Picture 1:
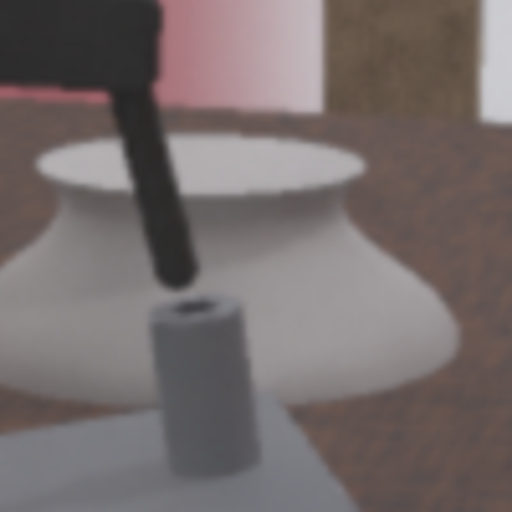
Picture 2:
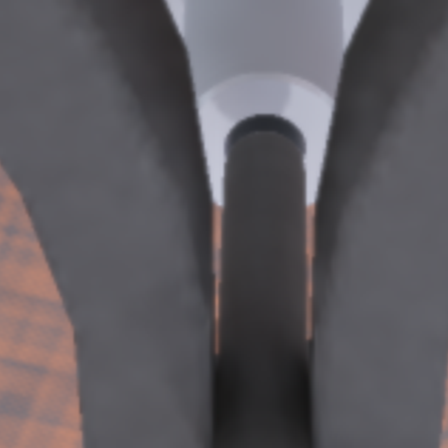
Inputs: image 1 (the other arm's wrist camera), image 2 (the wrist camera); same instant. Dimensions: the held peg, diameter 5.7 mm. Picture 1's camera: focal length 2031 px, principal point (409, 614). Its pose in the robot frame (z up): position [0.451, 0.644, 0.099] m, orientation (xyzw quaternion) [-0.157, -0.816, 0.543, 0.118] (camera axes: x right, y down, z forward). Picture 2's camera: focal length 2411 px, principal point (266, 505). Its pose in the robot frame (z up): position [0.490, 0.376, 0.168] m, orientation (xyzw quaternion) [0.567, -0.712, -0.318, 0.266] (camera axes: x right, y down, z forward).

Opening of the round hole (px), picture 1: (194, 307)
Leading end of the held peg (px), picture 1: (181, 289)
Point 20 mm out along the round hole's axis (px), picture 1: (173, 150)
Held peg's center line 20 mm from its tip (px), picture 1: (142, 135)
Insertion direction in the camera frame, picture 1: [0.09, 0.91, 0.41]
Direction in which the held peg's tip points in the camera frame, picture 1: [0.19, 0.88, 0.43]
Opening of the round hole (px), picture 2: (265, 148)
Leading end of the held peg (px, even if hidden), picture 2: (264, 153)
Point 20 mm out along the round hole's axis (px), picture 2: (267, 322)
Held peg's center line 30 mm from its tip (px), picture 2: (262, 388)
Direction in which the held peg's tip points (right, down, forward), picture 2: [0.01, -0.59, 0.81]
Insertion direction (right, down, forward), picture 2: [-0.01, -0.68, 0.74]
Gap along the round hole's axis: 2.5 mm
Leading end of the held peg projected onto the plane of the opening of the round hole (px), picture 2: (264, 133)
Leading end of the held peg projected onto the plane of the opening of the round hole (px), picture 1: (184, 308)

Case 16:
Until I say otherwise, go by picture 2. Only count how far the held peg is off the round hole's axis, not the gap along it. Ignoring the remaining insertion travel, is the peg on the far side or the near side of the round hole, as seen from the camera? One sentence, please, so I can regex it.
It is on the near side.

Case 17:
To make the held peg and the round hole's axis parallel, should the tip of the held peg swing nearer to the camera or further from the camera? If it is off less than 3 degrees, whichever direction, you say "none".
Nearer

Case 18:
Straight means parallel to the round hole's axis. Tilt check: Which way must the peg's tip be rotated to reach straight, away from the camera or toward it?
The tip must be rotated 6.3° toward the camera.

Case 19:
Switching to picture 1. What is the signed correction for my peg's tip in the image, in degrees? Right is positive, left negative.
-6.3°

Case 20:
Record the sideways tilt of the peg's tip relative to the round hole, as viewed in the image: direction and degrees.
Right, 6.3°
